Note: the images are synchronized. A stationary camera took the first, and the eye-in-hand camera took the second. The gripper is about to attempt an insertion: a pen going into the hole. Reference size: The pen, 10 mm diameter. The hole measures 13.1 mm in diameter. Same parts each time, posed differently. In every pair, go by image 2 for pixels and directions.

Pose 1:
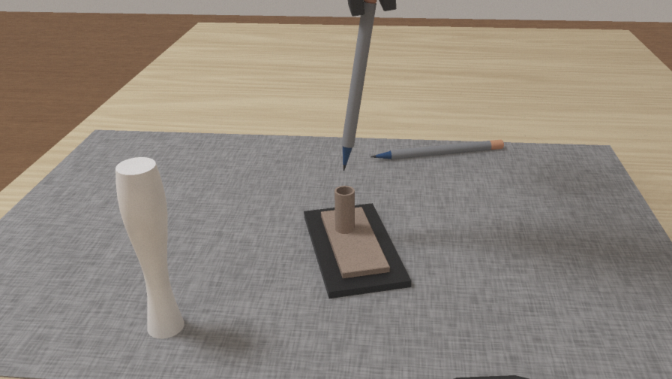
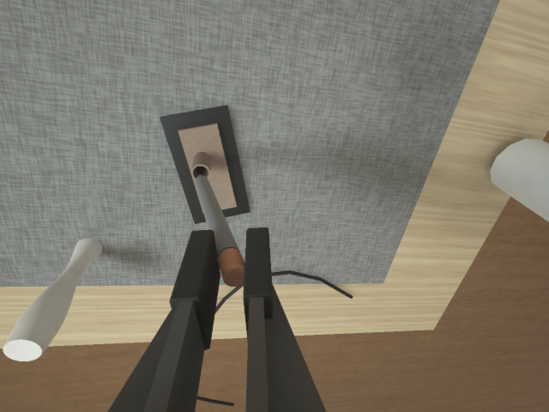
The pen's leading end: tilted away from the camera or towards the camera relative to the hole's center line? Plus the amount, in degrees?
6.9° away
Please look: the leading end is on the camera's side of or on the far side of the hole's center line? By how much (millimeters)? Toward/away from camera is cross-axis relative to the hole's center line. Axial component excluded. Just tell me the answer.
5 mm to the camera's side
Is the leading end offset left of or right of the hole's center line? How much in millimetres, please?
1 mm left
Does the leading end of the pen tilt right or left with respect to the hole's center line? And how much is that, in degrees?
7.5° left
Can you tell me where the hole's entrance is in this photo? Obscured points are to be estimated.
(200, 173)

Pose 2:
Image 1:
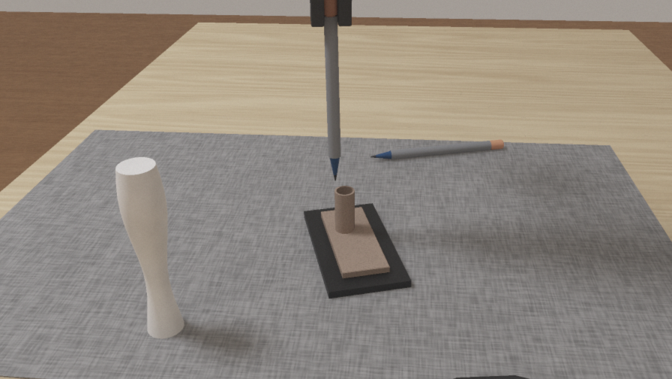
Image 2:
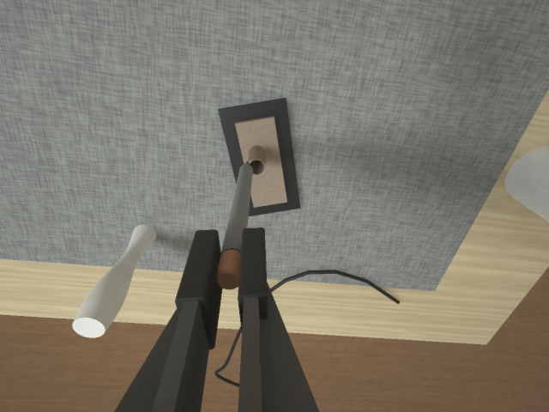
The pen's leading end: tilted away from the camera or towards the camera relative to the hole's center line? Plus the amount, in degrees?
2.8° away
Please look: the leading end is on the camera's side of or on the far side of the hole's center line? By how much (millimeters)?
7 mm to the camera's side
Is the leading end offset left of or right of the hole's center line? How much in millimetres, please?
8 mm left
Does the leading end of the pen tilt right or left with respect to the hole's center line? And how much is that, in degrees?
0.9° right
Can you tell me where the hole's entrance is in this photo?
(256, 167)

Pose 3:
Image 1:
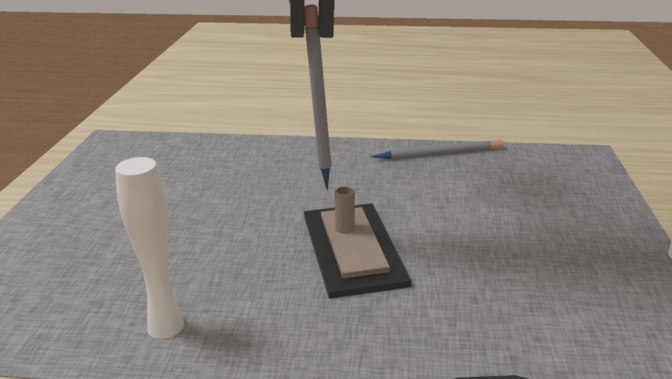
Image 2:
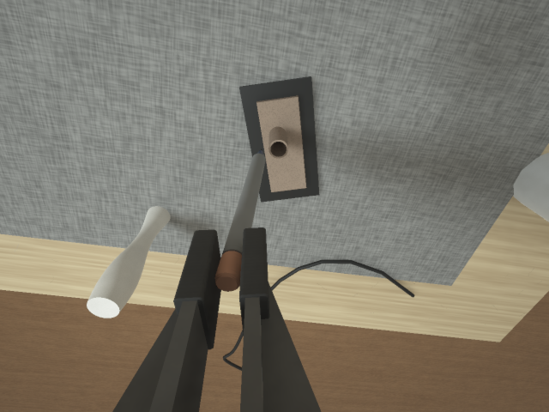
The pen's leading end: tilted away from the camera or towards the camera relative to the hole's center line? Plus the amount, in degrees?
0.2° away
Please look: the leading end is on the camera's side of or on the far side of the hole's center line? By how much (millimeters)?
0 mm
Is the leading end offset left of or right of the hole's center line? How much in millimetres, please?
14 mm left
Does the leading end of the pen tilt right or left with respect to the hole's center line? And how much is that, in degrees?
3.5° right
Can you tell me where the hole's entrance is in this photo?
(278, 149)

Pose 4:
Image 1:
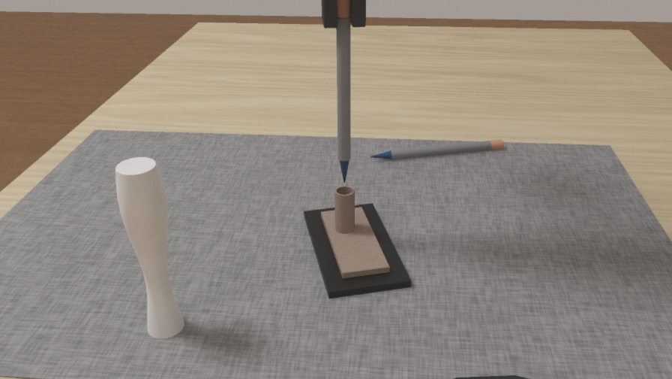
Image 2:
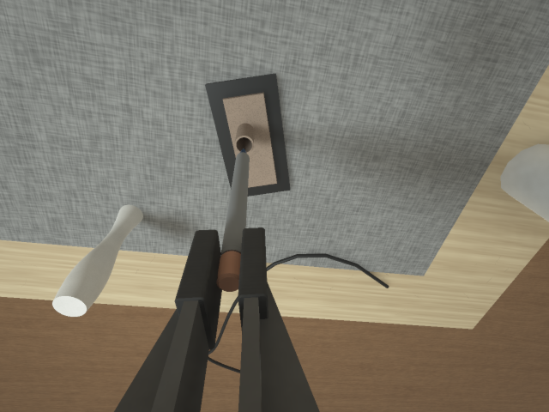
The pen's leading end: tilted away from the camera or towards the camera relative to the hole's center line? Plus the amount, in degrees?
0.0°
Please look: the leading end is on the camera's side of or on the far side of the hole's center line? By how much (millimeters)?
0 mm
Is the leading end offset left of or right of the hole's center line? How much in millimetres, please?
0 mm
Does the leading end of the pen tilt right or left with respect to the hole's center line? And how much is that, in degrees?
0.0°
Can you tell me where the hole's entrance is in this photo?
(244, 145)

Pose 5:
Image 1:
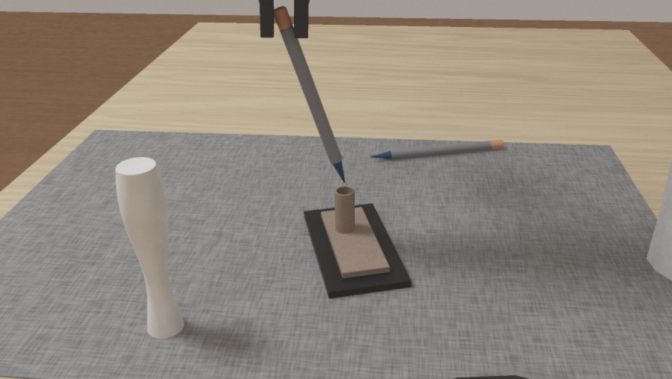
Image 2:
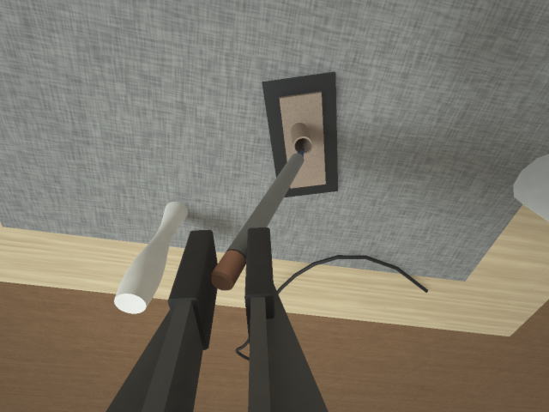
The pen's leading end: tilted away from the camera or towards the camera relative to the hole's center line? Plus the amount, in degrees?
5.4° away
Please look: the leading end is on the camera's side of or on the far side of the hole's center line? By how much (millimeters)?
0 mm
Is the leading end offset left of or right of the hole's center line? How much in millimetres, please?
0 mm
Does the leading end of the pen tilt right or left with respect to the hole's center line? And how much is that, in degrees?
17.1° right
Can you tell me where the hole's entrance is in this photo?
(302, 146)
